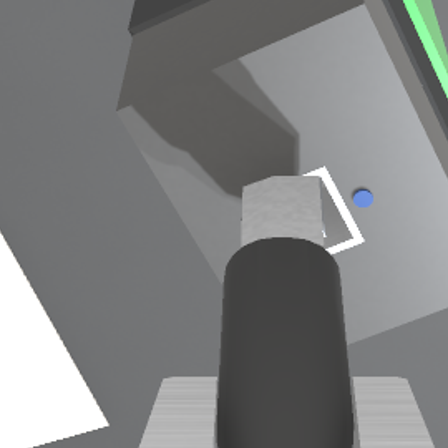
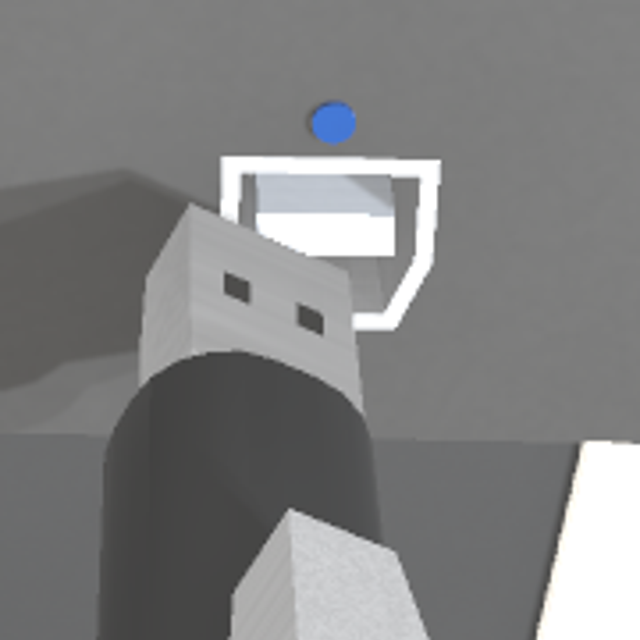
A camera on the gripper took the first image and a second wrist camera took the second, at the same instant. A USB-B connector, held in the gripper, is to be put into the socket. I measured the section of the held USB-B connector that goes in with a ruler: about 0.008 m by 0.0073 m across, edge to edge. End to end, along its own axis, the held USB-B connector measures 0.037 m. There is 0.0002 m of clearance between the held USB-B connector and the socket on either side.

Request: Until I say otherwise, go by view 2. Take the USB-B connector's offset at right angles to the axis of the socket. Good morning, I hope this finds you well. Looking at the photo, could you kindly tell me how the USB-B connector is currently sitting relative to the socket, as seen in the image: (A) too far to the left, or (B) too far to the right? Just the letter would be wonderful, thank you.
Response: A

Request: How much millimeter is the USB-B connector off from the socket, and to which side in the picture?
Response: 4.5 mm to the left

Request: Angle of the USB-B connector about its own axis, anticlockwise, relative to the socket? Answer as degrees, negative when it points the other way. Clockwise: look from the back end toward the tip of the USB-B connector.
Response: -26

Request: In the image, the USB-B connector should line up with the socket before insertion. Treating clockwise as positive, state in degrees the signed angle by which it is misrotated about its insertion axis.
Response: +26°

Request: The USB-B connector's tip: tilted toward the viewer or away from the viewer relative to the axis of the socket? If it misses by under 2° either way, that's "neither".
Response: neither
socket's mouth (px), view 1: [303, 220]
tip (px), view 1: [280, 209]
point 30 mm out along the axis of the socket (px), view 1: [313, 427]
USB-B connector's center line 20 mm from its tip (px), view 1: [283, 340]
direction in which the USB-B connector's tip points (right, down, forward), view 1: [0.00, -0.49, 0.87]
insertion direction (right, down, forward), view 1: [0.00, -0.49, 0.87]
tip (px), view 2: [232, 296]
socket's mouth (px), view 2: [326, 244]
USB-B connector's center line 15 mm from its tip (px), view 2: [239, 496]
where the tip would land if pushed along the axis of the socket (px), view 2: [230, 252]
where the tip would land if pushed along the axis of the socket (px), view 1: [280, 189]
